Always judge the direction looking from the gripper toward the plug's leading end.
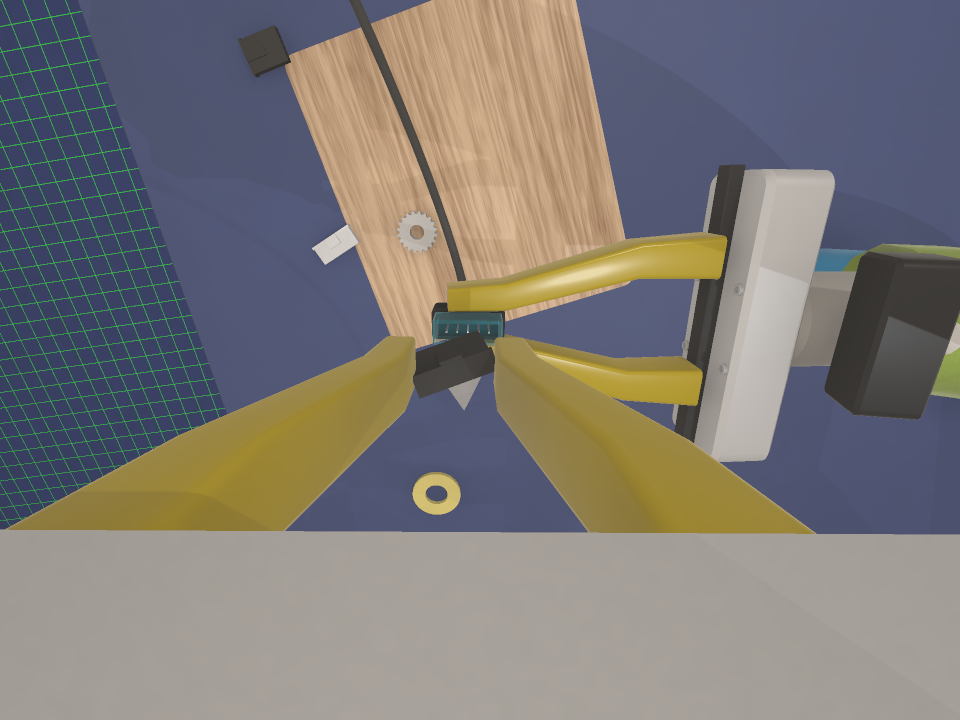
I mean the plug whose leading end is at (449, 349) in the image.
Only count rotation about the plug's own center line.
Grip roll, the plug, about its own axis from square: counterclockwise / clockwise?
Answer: counterclockwise
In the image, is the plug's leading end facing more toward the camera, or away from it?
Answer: away
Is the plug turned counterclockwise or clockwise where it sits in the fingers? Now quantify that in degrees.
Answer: 19° counterclockwise
